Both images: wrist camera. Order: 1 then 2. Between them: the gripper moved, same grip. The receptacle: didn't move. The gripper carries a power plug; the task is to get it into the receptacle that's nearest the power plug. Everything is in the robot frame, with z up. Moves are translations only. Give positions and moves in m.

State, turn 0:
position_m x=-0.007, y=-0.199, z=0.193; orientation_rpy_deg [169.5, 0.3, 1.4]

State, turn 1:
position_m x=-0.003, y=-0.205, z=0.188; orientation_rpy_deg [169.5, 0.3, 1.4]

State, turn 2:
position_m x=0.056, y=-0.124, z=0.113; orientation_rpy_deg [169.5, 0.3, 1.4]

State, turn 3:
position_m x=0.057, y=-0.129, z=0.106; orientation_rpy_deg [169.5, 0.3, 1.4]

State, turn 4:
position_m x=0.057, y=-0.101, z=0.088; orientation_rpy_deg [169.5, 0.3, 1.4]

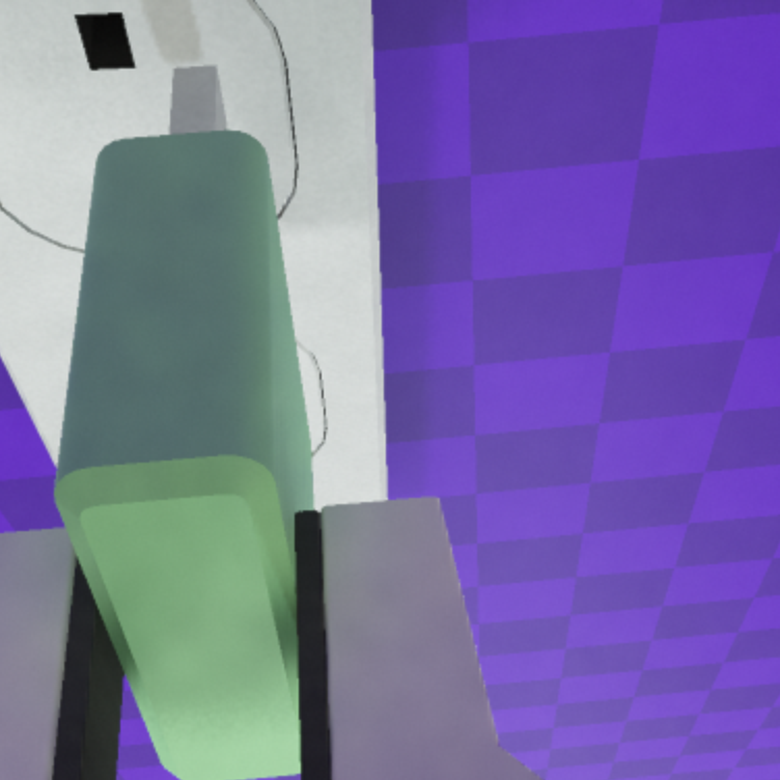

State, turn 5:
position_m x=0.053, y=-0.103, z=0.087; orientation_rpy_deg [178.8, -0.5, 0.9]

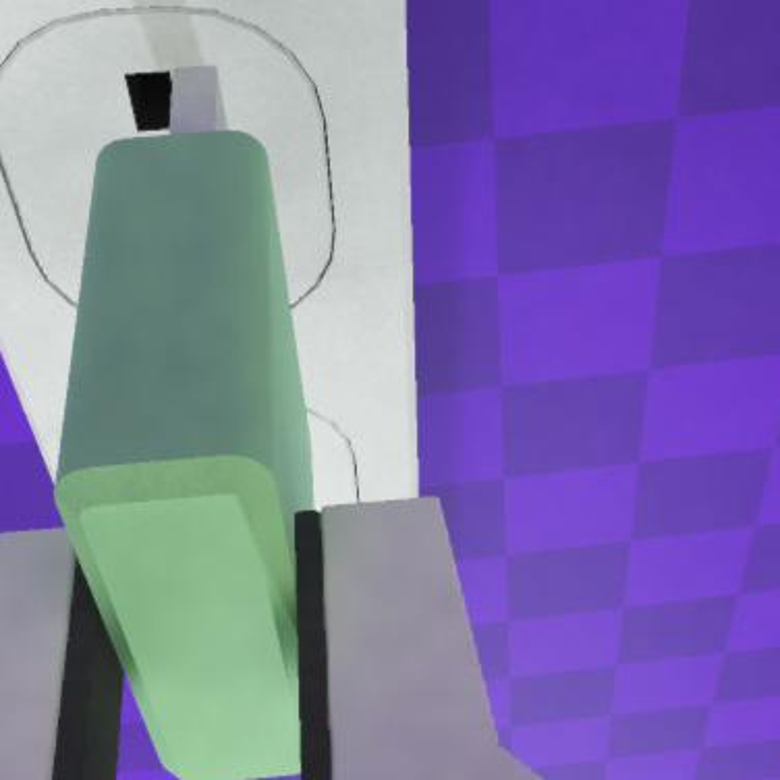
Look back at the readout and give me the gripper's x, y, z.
x=0.053, y=-0.103, z=0.087
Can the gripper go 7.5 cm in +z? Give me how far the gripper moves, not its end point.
x=0.000, y=0.000, z=0.075
